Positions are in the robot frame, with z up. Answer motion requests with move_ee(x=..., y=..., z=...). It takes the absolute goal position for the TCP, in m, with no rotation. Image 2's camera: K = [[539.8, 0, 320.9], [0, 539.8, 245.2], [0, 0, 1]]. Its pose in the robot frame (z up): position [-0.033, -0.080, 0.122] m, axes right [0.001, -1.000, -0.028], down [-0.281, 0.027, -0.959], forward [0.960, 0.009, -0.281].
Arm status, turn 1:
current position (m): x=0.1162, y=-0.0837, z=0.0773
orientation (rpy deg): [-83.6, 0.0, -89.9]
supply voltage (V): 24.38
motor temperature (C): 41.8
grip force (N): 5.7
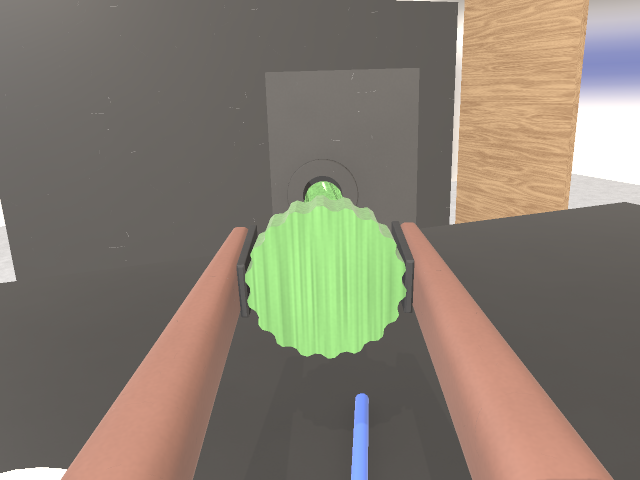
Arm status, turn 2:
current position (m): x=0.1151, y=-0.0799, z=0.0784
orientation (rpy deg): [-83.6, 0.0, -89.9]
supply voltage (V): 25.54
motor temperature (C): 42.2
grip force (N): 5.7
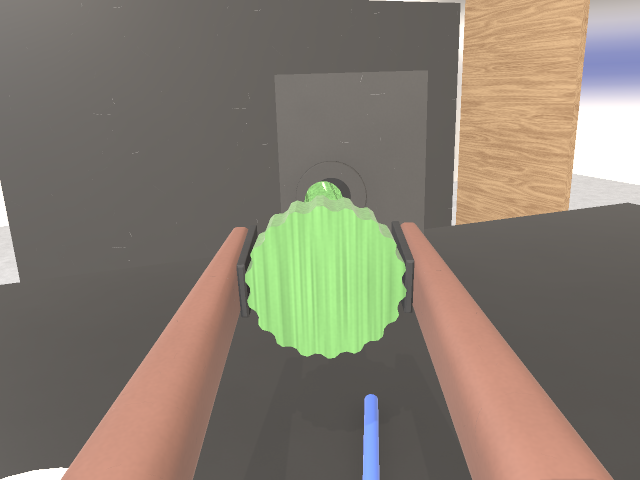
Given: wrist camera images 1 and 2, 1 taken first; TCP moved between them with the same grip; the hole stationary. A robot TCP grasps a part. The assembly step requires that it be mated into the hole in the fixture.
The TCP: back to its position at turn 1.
move_ee(x=0.1162, y=-0.0837, z=0.0773)

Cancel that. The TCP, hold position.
move_ee(x=0.1151, y=-0.0799, z=0.0784)
